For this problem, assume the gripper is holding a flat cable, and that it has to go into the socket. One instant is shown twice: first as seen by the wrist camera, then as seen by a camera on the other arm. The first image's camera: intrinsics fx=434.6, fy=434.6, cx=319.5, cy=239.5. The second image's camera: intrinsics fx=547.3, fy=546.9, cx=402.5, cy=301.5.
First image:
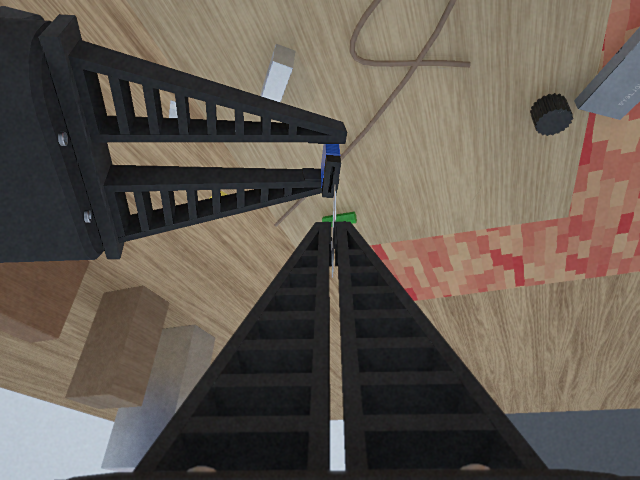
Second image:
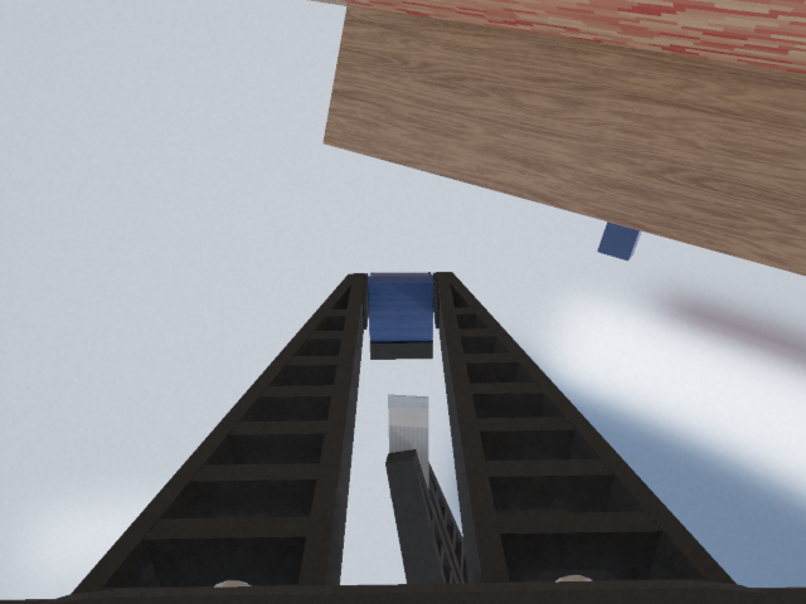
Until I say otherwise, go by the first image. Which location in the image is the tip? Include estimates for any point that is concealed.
x=335, y=197
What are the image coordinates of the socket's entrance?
x=331, y=180
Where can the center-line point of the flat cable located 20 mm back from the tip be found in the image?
x=333, y=232
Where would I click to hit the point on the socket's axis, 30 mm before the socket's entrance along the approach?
x=335, y=229
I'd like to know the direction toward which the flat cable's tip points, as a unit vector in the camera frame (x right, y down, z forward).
[0.05, -0.67, 0.74]
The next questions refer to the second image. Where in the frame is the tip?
x=408, y=395
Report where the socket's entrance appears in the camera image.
x=401, y=354
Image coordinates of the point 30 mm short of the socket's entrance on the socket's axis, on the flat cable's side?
x=402, y=443
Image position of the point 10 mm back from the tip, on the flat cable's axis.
x=408, y=426
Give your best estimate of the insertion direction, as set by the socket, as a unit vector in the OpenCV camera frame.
[-0.01, -0.93, -0.36]
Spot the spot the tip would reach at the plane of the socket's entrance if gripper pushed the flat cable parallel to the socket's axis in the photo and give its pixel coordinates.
x=408, y=353
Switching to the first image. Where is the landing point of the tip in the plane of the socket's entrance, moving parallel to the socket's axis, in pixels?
x=333, y=176
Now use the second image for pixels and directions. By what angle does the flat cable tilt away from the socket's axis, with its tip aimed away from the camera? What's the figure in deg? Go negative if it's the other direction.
+4
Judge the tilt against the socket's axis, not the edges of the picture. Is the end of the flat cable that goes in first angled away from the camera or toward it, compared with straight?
away
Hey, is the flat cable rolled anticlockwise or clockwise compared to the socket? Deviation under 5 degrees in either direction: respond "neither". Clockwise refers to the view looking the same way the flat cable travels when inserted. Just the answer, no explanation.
anticlockwise
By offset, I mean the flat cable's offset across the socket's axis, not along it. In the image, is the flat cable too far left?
No
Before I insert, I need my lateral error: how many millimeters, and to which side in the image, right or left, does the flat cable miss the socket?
2 mm, right
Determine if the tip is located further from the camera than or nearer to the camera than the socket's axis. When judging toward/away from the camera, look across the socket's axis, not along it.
further
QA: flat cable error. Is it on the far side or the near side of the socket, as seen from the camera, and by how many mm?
Far side, 1 mm
